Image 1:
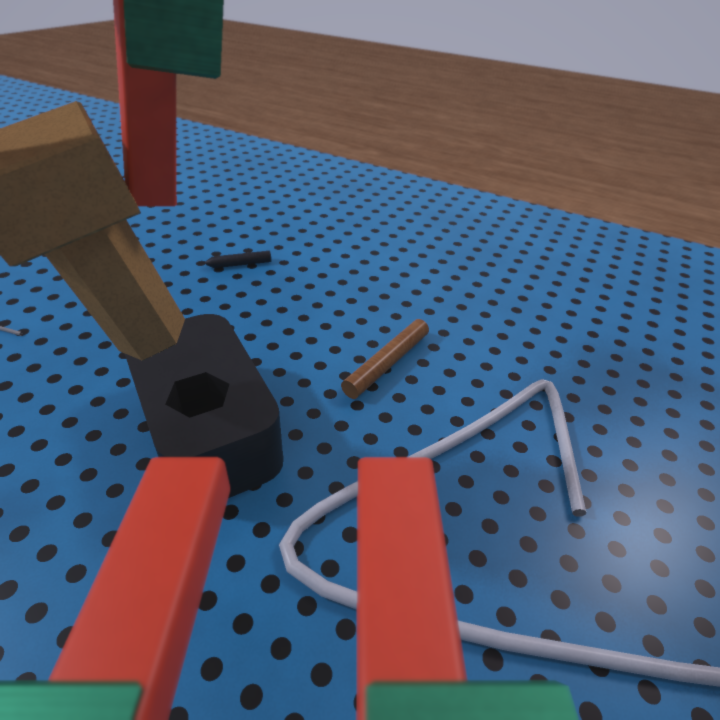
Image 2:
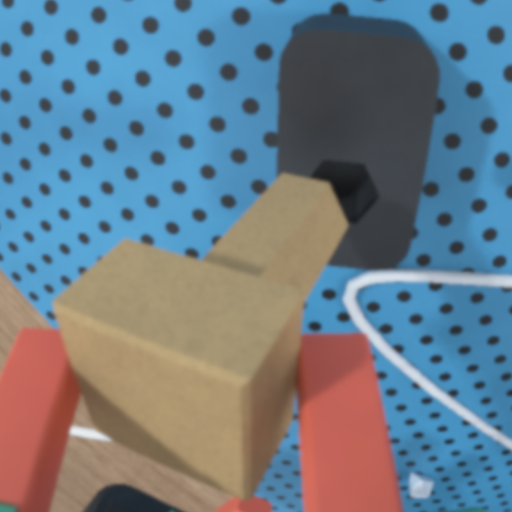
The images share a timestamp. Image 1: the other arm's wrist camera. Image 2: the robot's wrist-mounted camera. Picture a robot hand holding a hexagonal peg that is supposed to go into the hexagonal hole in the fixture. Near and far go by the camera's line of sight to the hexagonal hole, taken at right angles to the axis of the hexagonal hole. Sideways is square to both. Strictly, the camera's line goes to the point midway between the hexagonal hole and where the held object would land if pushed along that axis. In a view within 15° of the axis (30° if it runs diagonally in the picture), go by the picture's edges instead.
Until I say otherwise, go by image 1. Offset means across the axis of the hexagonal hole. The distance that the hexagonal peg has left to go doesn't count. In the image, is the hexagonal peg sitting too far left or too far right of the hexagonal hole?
Left

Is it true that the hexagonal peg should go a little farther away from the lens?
No

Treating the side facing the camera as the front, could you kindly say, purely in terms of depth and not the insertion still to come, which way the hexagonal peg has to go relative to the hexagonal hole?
Toward the front

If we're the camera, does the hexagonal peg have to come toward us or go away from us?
toward us

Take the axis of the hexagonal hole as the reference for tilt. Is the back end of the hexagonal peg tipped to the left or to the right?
left

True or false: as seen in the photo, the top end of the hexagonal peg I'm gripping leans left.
True
